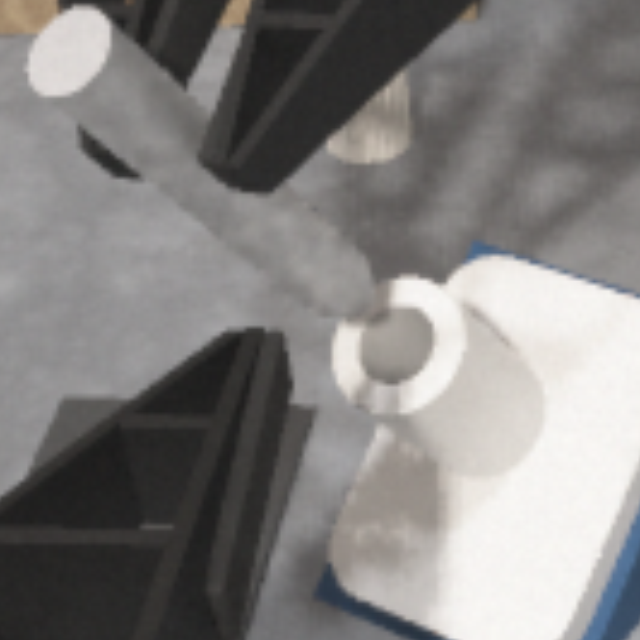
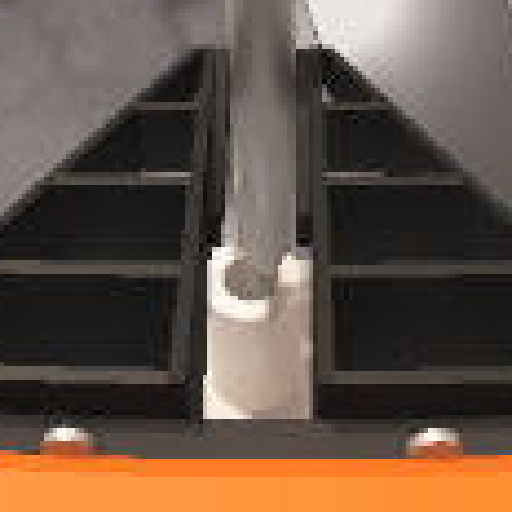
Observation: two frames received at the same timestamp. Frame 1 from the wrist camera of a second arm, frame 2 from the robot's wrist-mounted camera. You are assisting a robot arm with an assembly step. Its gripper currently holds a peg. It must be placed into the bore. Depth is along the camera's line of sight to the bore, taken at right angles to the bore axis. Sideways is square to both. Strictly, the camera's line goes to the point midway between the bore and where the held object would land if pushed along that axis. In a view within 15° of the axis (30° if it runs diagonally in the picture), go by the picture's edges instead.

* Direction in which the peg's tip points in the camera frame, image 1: [0.28, 0.32, 0.91]
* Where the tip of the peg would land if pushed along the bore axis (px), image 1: (383, 321)
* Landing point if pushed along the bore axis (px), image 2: (266, 290)
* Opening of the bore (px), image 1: (396, 344)
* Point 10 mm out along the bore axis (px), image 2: (250, 238)
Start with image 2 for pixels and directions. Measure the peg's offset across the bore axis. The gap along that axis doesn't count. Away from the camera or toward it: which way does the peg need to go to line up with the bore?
away
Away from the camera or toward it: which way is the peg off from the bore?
toward
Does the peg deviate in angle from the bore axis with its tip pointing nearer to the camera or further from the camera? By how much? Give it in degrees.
0.8° further
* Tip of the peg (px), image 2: (266, 258)
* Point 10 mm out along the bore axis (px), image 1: (359, 314)
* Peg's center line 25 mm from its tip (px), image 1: (249, 207)
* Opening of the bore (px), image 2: (251, 278)
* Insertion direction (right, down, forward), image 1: [0.28, 0.31, 0.91]
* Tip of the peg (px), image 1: (353, 297)
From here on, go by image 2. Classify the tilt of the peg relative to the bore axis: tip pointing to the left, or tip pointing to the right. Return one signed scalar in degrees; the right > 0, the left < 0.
0.0
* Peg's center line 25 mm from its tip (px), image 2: (263, 148)
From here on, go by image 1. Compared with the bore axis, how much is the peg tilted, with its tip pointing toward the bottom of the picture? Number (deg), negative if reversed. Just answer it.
0.7
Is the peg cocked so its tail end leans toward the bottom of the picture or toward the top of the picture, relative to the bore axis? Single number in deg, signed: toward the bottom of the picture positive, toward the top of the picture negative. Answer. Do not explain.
-0.7
